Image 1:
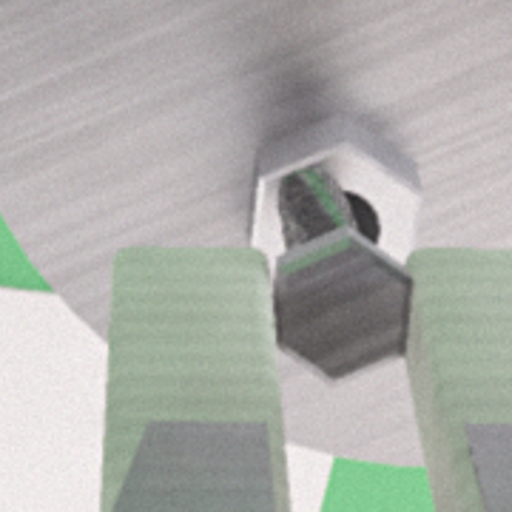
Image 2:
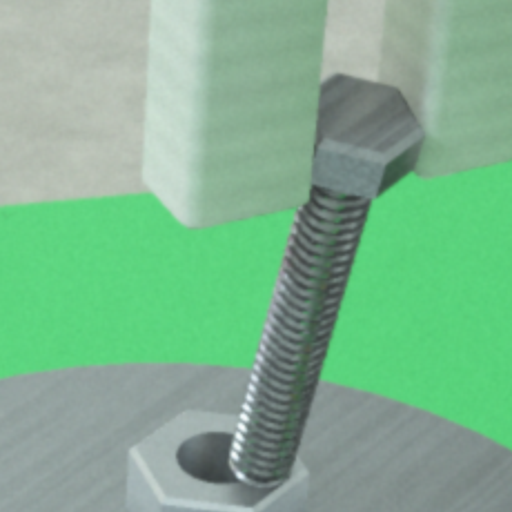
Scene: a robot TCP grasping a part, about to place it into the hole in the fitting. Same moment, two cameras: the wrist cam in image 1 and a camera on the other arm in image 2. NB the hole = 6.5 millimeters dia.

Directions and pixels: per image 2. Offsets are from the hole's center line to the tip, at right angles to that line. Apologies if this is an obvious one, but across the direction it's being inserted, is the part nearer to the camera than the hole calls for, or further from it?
nearer

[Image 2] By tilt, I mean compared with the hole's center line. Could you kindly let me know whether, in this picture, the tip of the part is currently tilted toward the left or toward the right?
The tip is tilted toward the left.

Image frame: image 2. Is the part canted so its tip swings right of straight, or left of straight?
Left

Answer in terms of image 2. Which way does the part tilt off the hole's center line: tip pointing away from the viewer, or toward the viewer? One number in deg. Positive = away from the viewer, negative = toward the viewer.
+11

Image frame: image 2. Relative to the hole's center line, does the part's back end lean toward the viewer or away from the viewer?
toward
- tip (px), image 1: [310, 199]
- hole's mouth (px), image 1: [336, 230]
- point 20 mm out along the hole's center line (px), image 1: [356, 359]
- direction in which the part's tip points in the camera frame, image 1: [0.03, -0.14, 0.99]
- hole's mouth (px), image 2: [219, 457]
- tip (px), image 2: [259, 464]
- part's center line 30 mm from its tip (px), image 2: [342, 173]
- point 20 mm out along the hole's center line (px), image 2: [235, 233]
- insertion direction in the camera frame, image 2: [-0.10, 0.82, 0.57]
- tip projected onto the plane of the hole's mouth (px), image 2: [259, 471]
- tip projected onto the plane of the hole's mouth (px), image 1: [309, 196]

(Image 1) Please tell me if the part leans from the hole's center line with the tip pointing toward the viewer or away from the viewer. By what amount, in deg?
away, 13°

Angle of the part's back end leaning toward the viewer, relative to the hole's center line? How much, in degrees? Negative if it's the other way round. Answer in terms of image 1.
+13
